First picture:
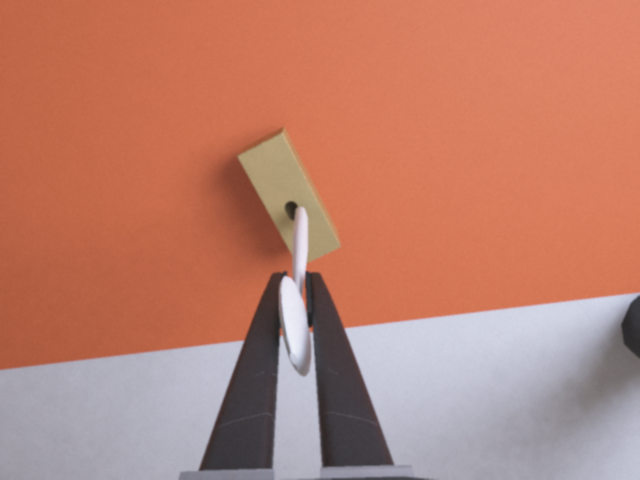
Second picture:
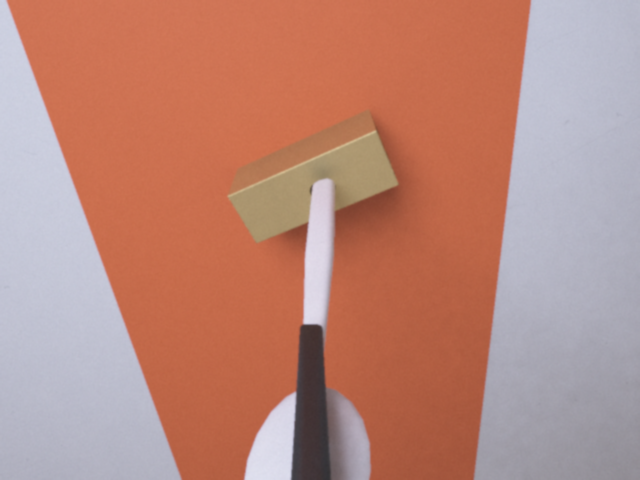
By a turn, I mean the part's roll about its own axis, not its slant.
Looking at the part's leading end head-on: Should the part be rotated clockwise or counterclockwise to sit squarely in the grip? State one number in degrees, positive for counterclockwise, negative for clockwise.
17
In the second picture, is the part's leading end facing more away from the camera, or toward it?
Away
